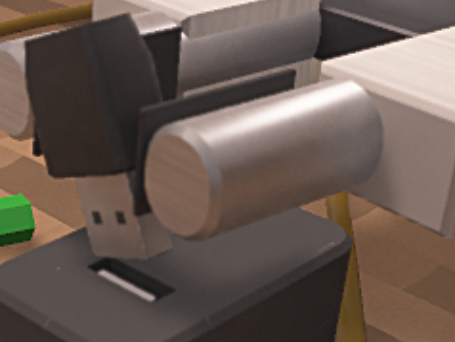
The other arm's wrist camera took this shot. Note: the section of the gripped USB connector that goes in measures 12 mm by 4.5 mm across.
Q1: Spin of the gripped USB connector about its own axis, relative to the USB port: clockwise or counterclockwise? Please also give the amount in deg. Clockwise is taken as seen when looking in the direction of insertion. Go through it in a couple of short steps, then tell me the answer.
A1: Across its leading end, its midline runs from (119, 258) to (145, 248)
Matched to the USB port, that would run from (120, 258) to (143, 248)
So it's rolled about 8° clockwise
Answer: Clockwise, 8°

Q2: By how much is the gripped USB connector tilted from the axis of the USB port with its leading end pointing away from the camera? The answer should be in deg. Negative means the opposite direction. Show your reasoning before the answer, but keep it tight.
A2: If it were straight, the gripped USB connector would be seen about 61° from end-on
It's seen about 78° from end-on
Its tail end leans 78 - 61 = 17° farther from the camera, so its leading end points closer to the camera
Answer: -17

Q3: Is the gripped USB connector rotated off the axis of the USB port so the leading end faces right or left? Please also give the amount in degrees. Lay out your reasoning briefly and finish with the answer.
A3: Leading end at (132, 253)
30 mm back along its center line: (76, 33)
If it were straight, that would be at (147, 37)
The difference has a component of 72.9 px left
At about 8.06 px/mm, that's 72.9 / 8.06 = 9.0 mm
Its tail end leans asin(9.0 / 30) = 17° that way, so its leading end points right
Answer: Right, 17°

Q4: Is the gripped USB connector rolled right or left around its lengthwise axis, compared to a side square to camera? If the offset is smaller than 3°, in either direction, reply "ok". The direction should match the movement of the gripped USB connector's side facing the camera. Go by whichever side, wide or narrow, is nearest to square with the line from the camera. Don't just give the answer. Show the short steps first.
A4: Across its leading end, its midline runs from (119, 258) to (145, 248)
Square to the camera, that would run from (115, 257) to (148, 249)
So it's rolled about 35° right
Answer: Right
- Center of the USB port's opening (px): (130, 278)
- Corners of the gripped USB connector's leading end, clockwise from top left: (93, 257), (118, 246), (173, 249), (147, 260)
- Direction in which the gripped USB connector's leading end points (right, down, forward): [0.26, 0.95, 0.15]
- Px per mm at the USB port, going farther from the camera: 3.8
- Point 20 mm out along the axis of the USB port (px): (140, 142)
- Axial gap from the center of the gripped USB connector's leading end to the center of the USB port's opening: 3.9 mm
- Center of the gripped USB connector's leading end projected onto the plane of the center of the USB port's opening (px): (130, 278)
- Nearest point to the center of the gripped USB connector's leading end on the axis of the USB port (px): (132, 253)
